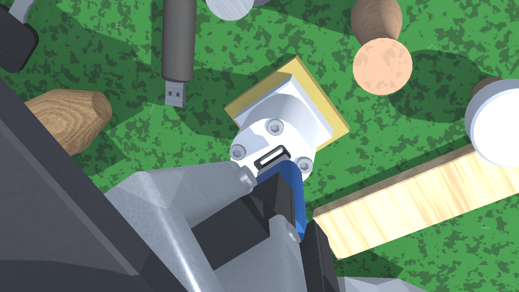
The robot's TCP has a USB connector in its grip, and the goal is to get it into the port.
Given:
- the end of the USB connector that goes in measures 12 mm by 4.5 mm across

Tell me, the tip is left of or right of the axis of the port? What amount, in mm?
2 mm right
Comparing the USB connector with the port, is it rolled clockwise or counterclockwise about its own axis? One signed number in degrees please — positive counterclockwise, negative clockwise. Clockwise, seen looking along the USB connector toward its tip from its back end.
-2
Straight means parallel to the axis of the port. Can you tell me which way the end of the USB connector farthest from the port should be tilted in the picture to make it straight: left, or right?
Left
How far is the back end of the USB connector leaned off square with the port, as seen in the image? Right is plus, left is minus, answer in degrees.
7°
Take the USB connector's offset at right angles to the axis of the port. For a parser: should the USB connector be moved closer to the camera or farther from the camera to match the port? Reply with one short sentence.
It should be moved farther from the camera.
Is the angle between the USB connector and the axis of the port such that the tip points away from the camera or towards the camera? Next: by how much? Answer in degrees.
6 degrees away
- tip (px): (274, 167)
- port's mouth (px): (272, 159)
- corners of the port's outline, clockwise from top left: (254, 163), (281, 145), (290, 156), (263, 173)
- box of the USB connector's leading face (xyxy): [256, 153, 293, 181]
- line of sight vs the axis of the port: 26 degrees
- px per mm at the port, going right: 2.7
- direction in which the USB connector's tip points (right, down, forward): [0.03, -0.34, 0.94]
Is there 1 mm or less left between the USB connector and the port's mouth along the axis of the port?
no
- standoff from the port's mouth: 13 mm
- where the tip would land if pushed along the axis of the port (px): (280, 152)
